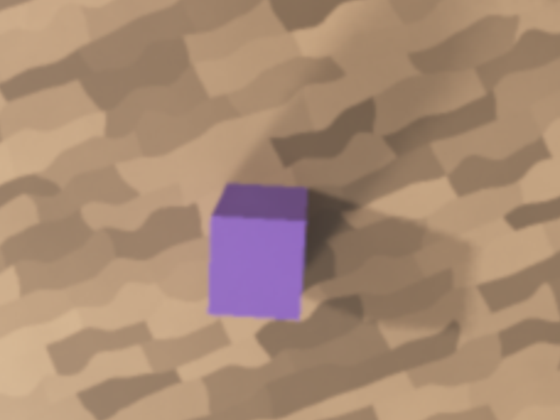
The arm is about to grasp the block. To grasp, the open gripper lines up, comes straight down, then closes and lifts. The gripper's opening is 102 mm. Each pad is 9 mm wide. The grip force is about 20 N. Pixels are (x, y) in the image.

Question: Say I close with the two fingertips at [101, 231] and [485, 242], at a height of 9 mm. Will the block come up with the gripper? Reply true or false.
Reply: true
